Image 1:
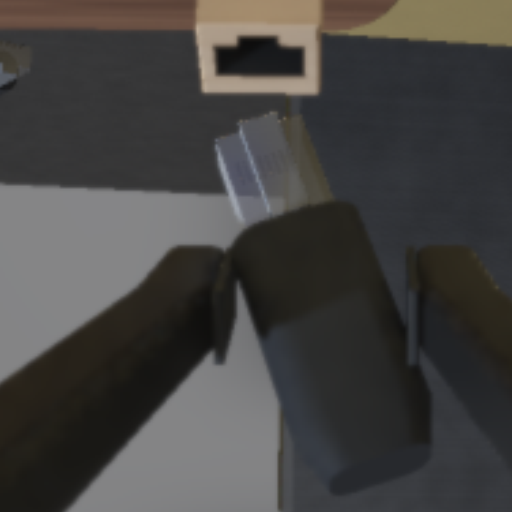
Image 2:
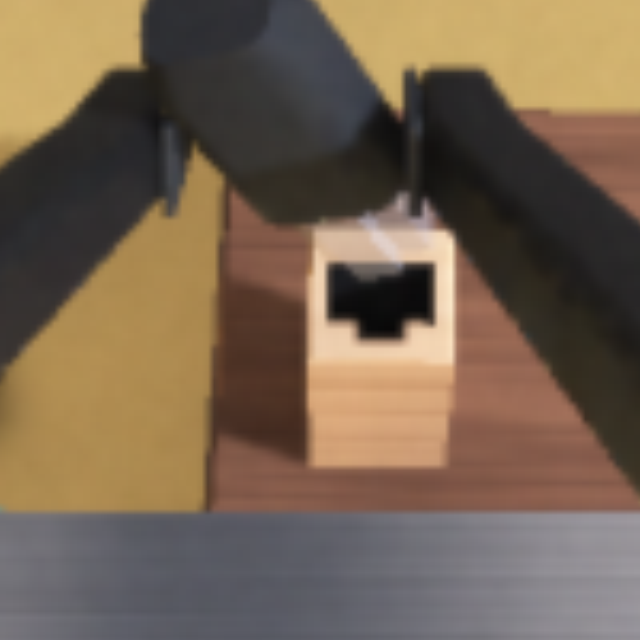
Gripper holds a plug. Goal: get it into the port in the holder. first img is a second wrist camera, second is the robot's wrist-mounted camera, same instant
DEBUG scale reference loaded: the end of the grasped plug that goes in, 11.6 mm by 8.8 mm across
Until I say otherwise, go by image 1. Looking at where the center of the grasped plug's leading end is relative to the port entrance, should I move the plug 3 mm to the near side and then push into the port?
No. Tilt the plug's rear end 19 degrees left, pivoting on its leading end. Then make that move, and guide it straight in.

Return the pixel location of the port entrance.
(259, 61)

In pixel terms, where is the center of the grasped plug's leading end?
(259, 139)

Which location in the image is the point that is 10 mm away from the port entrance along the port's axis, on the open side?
(256, 123)

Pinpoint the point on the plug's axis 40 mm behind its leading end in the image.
(358, 409)

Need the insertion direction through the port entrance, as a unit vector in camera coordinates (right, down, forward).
[0.00, -0.80, 0.60]

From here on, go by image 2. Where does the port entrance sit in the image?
(381, 292)

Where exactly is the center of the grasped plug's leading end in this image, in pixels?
(379, 228)

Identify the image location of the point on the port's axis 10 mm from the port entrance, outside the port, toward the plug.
(381, 256)

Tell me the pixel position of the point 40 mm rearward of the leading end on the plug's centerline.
(238, 55)

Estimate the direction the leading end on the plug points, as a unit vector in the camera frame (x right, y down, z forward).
[0.33, 0.55, 0.77]

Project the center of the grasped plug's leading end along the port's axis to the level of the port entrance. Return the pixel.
(378, 268)

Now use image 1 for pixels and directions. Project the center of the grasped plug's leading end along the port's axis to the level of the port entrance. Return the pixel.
(262, 73)
